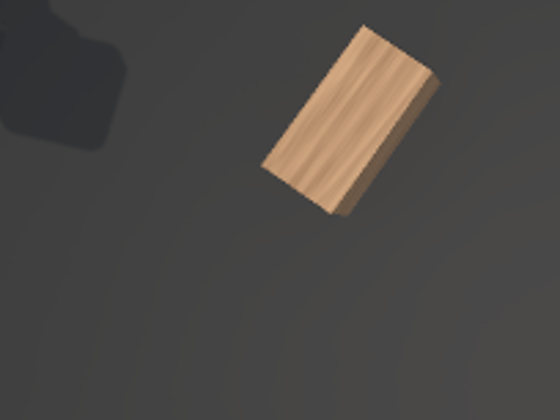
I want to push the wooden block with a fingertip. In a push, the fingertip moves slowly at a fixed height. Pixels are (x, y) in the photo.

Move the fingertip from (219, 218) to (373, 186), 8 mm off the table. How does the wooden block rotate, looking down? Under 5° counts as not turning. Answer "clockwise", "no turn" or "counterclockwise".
counterclockwise
